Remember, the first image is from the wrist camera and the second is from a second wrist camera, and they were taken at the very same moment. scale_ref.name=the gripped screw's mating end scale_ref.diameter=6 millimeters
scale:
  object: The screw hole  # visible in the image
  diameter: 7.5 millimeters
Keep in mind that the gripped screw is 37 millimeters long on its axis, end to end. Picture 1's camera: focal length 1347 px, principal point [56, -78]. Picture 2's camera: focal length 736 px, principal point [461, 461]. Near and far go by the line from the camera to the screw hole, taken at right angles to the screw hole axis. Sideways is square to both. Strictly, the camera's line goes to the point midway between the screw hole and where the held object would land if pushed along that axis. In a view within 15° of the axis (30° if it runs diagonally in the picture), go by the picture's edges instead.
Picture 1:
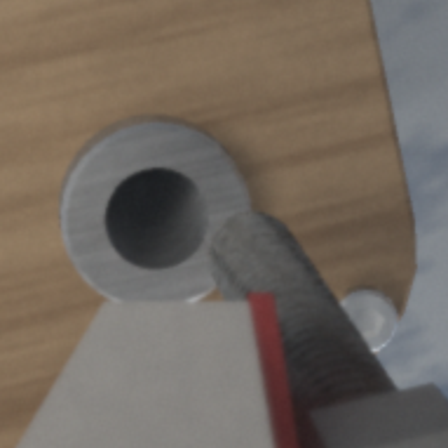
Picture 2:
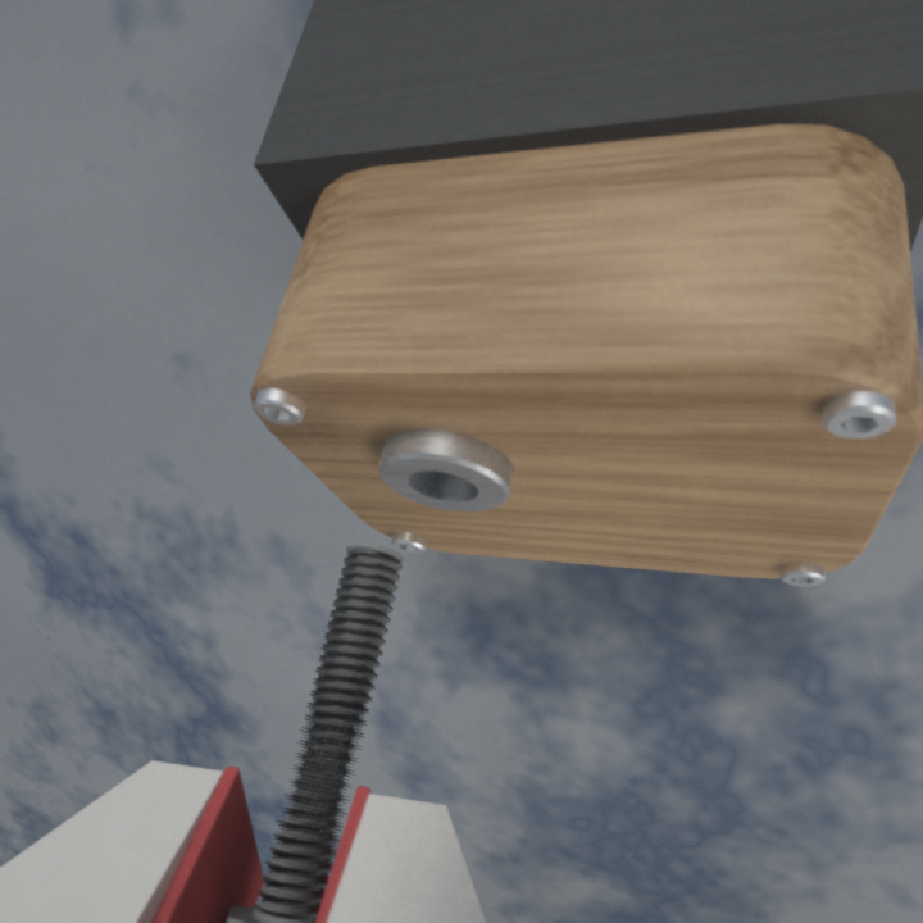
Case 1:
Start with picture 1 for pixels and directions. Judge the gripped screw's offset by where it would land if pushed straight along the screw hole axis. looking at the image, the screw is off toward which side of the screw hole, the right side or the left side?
the right side

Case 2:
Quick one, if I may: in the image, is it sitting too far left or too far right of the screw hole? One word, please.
right
